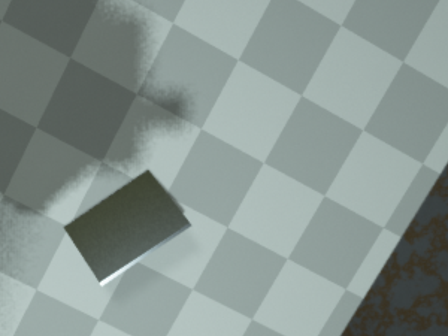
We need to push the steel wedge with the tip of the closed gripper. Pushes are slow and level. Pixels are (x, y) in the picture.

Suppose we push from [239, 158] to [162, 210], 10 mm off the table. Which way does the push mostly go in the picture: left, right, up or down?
left

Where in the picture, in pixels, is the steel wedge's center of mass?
[128, 232]

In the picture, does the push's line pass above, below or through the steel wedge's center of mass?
Through it

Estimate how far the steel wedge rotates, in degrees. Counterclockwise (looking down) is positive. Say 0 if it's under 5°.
0
